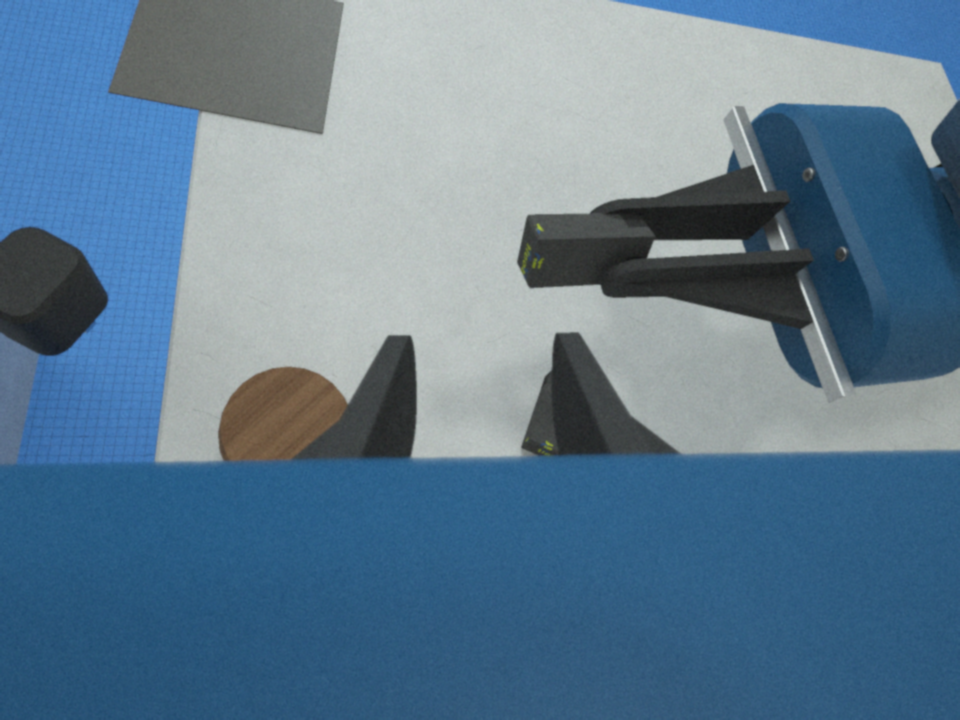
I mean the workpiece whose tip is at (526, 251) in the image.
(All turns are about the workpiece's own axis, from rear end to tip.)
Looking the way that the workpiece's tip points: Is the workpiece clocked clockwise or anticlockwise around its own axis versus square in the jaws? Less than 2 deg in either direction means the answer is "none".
clockwise
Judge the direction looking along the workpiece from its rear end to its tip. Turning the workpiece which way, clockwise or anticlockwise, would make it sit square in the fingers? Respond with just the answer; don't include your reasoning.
anticlockwise
